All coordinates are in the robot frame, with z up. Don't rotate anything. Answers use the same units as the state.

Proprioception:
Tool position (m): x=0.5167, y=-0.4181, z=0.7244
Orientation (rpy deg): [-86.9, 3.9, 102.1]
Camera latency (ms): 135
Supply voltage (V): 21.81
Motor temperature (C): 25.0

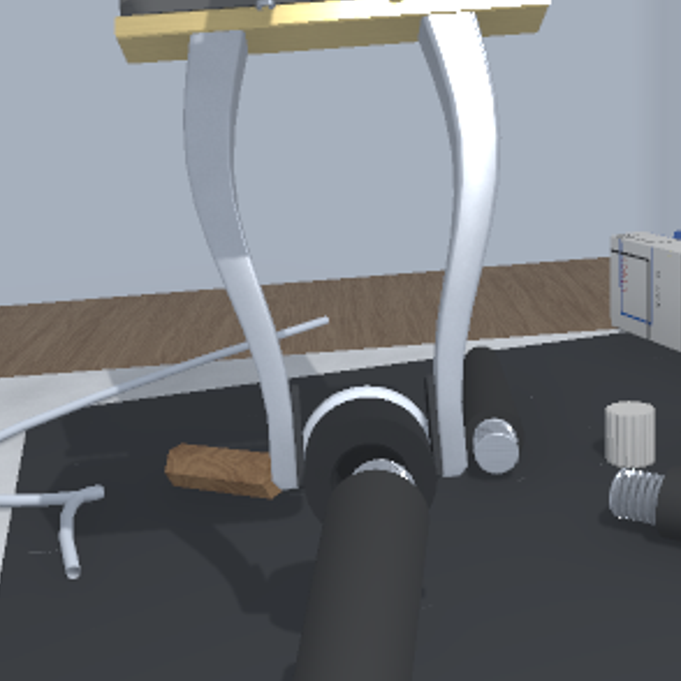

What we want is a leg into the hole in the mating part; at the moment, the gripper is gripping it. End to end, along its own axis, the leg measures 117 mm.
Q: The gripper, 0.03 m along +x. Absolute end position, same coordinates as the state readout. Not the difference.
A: x=0.5467, y=-0.4181, z=0.7244
